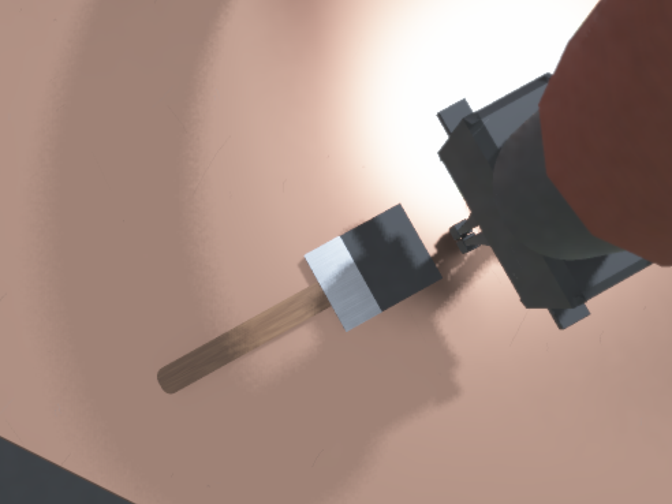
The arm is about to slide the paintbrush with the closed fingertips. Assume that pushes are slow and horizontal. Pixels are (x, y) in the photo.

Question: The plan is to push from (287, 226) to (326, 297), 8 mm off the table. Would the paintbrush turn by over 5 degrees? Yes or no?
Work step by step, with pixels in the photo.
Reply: In the photo, it goes mostly down.
The center of mass is at (324, 294).
The push's line passes through the center of mass.
Pushing down, through the center of mass, slides it with almost no turn.
Answer: No
